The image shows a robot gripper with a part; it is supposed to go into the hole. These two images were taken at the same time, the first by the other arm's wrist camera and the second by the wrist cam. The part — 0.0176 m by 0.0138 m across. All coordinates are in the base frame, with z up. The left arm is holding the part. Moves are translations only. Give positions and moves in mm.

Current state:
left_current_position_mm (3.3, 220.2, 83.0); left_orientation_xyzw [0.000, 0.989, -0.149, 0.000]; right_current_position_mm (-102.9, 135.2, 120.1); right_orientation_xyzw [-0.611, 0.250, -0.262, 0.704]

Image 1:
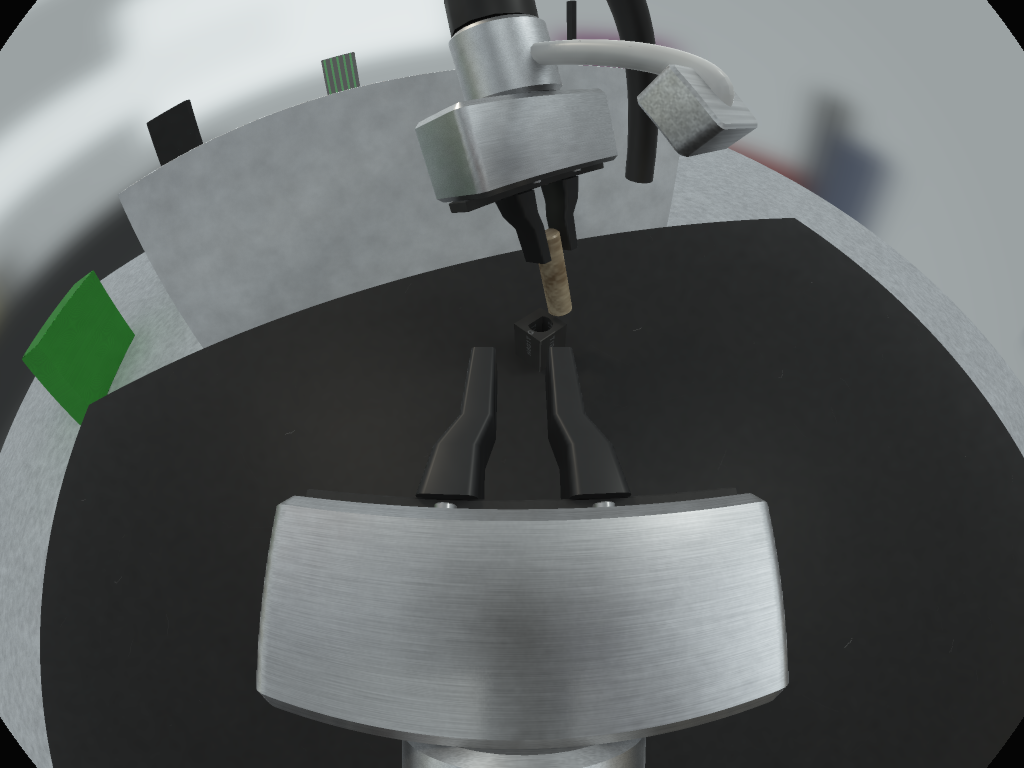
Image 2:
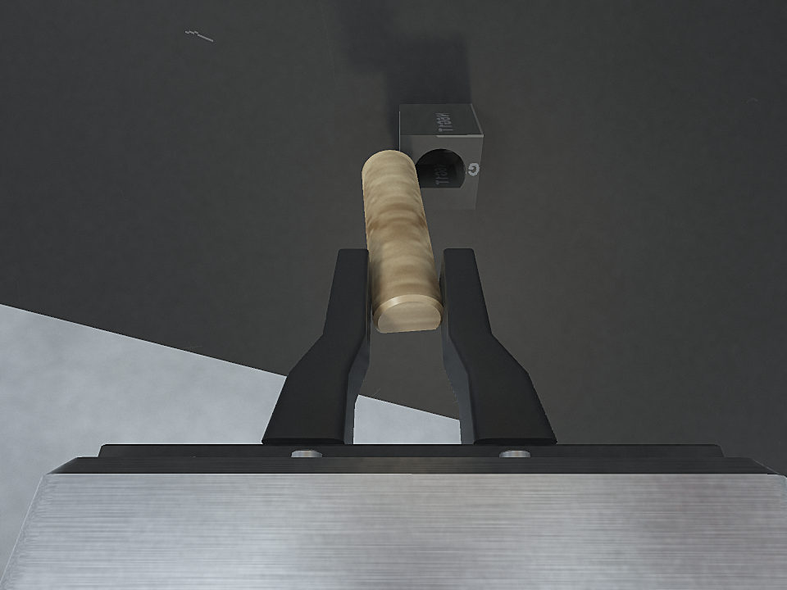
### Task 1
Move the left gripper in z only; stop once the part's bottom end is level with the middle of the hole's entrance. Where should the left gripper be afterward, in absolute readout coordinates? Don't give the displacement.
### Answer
(3.3, 220.2, 77.7)
